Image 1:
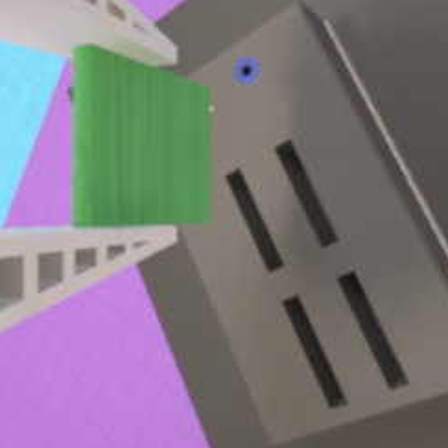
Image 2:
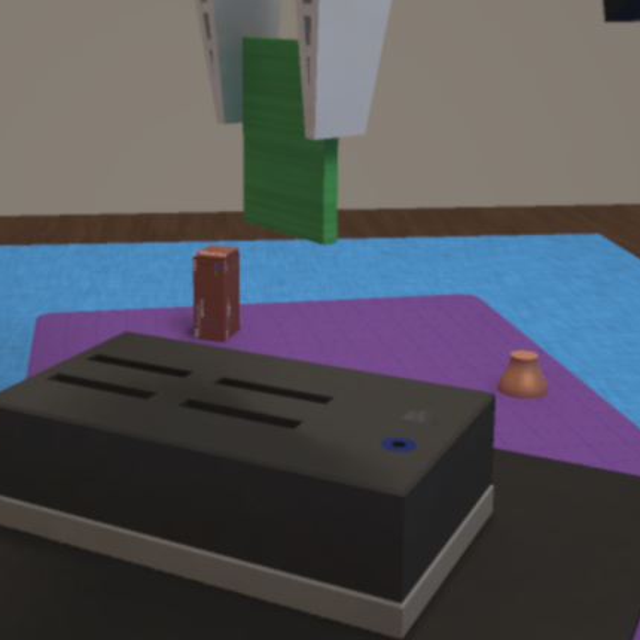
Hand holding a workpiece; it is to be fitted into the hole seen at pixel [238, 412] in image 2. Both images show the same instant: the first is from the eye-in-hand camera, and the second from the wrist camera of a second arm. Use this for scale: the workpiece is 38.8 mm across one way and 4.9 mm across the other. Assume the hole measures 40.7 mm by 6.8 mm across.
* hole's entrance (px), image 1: (305, 192)
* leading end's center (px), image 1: (202, 155)
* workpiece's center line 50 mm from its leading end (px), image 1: (97, 138)
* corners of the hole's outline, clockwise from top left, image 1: (273, 148), (289, 139), (339, 240), (322, 248)
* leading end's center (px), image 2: (288, 231)
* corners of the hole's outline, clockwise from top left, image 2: (176, 405), (188, 398), (303, 420), (293, 428)
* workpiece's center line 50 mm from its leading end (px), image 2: (288, 59)
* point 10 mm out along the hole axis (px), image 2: (238, 382)
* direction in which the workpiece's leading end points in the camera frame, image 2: [0.01, 0.97, 0.24]
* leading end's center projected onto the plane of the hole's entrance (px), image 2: (288, 414)
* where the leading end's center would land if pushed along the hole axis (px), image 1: (275, 166)
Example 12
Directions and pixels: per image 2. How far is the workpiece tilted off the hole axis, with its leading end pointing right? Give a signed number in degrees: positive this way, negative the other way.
-0.1
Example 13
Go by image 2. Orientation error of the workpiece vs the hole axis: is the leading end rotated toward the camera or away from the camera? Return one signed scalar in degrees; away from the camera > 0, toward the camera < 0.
0.2
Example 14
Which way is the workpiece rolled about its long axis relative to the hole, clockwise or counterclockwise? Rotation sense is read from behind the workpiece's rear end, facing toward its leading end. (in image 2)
clockwise
